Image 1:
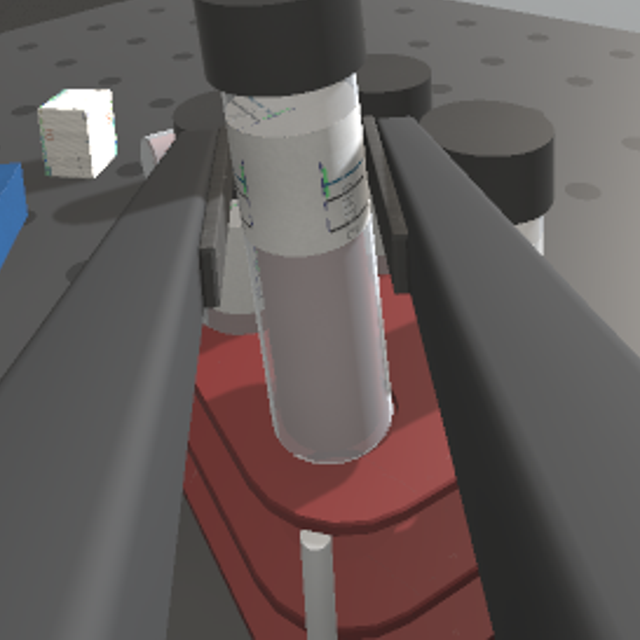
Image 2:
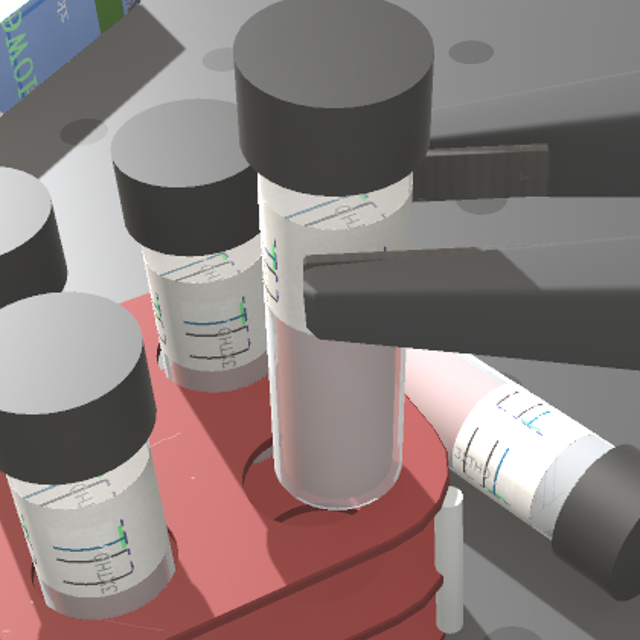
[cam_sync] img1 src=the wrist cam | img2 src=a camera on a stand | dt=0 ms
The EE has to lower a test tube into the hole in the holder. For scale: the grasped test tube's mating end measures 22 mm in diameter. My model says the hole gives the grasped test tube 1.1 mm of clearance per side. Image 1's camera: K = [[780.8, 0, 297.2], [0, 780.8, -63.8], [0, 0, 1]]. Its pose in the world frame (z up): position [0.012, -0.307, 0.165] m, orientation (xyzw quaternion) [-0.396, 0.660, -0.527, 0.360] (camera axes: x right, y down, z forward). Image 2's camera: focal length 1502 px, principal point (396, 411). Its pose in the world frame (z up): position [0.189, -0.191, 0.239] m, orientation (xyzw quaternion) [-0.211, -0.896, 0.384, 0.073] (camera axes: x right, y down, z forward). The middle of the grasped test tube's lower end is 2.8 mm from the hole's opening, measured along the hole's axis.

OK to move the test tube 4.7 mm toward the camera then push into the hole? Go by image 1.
No. That move goes the wrong way. Swing the test tube's top 4° right and 3° away from the camera, pivoting on its leading end. Move the test tube 4.7 mm away from the camera. Then slide it straight in.
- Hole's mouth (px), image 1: (333, 407)
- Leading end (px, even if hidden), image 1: (332, 414)
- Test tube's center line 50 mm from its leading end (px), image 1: (300, 171)
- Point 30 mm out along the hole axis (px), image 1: (325, 265)
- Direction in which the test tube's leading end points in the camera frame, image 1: [0.12, 0.96, 0.24]
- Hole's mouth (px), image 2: (312, 474)
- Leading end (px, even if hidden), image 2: (338, 463)
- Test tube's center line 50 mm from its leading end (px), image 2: (335, 244)
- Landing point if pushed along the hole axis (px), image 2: (339, 474)
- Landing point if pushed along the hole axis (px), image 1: (333, 427)

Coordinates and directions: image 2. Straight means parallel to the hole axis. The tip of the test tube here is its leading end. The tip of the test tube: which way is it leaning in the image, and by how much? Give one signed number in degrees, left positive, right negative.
3°
